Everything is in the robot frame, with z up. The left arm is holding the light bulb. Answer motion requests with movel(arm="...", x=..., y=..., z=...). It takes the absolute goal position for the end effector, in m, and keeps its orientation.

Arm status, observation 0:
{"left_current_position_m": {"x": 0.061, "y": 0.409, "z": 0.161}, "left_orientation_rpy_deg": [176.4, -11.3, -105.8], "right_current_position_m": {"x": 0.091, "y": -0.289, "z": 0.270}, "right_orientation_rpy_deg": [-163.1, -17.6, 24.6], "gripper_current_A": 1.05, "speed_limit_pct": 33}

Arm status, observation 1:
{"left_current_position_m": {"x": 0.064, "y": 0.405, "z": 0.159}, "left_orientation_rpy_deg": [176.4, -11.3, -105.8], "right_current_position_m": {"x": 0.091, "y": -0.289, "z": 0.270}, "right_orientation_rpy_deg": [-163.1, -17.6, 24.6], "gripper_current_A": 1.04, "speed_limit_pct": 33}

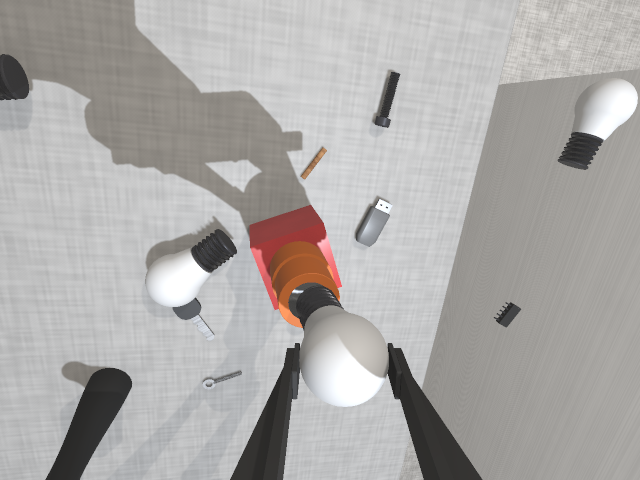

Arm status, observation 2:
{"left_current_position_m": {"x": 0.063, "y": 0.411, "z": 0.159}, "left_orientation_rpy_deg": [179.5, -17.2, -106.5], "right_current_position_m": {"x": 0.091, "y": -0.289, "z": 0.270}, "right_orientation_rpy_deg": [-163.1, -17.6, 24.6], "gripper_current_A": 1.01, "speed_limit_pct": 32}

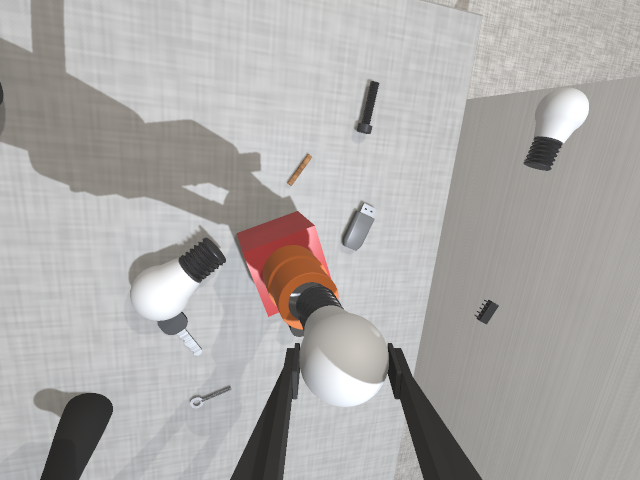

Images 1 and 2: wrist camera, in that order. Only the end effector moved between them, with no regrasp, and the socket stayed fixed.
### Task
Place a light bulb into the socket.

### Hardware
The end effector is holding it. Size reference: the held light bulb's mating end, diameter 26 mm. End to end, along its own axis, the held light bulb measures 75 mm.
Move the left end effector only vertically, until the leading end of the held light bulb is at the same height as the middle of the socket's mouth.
movel(arm="left", x=0.063, y=0.411, z=0.157)

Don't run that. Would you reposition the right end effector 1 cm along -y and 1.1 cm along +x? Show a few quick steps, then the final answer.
Now at {"x": 0.091, "y": -0.289, "z": 0.270}
Move by {"x": 0.011, "y": -0.010, "z": 0.000}
x: 0.091 + 0.011 = 0.102
y: -0.289 - 0.010 = -0.299
z: 0.270 + 0.000 = 0.270
So: movel(arm="right", x=0.102, y=-0.299, z=0.270)

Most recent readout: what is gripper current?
1.01 A

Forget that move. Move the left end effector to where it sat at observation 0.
movel(arm="left", x=0.061, y=0.409, z=0.161)
